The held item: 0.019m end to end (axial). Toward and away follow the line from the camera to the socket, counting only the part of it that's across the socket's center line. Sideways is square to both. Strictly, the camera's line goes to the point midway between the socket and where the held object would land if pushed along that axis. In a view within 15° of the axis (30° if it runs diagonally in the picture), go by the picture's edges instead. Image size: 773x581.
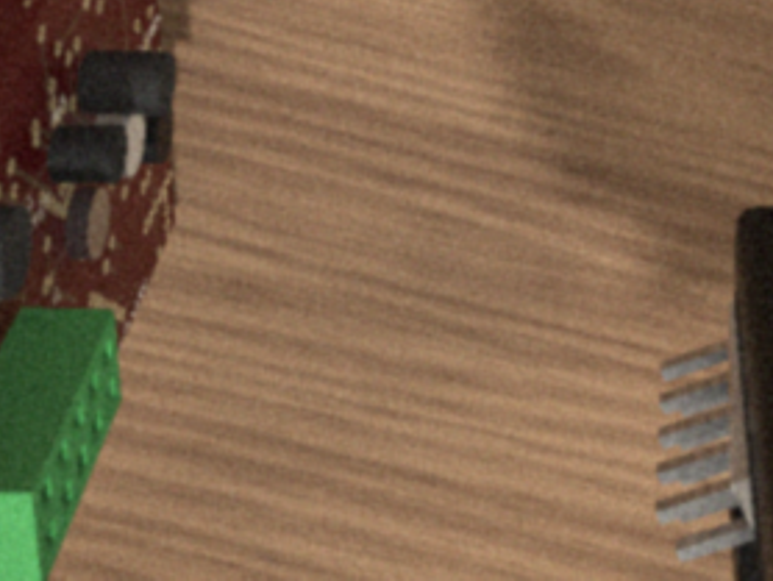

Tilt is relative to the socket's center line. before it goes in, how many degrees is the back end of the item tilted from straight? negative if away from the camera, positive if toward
+17°
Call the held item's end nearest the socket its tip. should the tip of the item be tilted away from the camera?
no
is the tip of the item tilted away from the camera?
yes
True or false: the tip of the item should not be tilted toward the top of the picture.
False
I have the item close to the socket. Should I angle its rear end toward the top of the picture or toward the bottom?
Bottom
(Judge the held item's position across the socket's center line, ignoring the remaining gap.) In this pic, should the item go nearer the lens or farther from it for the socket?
Nearer
